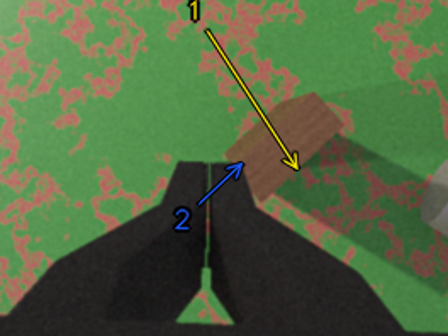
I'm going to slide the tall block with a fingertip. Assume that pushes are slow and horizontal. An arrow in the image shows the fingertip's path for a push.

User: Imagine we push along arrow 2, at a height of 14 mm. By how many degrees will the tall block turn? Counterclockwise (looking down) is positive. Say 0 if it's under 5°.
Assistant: 0
